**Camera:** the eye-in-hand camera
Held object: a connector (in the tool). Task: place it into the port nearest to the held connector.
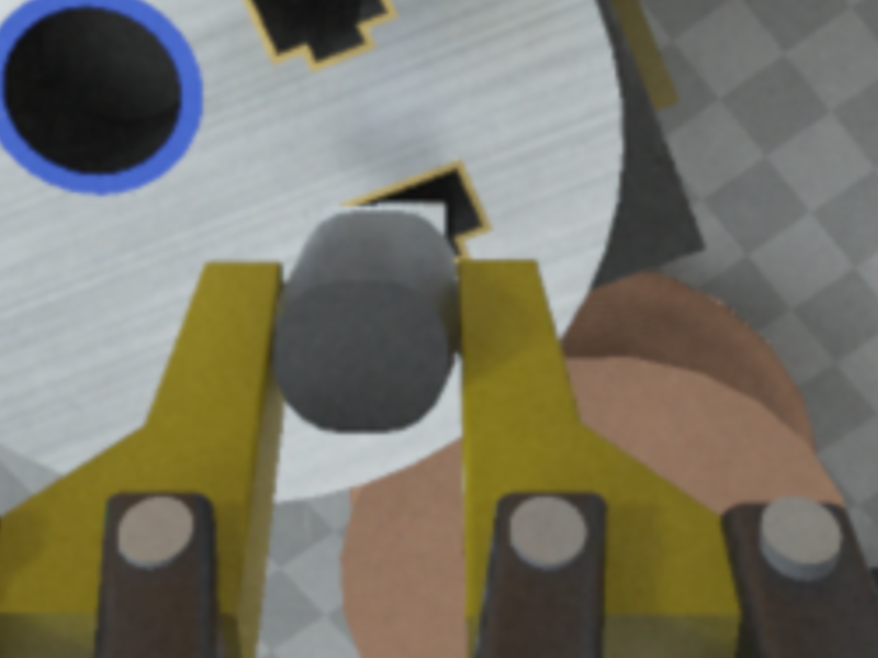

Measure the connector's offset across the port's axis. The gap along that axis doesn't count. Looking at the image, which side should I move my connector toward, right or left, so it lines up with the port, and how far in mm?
Right, 3 mm
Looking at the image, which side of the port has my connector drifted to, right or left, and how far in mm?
Left, 3 mm
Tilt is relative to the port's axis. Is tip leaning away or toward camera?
away
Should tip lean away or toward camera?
toward
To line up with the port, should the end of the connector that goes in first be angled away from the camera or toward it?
toward
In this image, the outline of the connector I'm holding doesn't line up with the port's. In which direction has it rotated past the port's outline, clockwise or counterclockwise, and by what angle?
Clockwise, 21.2°.
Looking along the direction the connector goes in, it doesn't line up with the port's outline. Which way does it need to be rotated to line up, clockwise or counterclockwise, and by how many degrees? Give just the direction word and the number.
counterclockwise 21.2
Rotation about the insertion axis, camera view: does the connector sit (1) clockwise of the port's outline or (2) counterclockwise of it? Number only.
1
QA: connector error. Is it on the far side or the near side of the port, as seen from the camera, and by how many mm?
Near side, 2 mm
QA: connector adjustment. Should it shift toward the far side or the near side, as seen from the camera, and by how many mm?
Far side, 2 mm
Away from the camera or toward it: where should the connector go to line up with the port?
Away from it
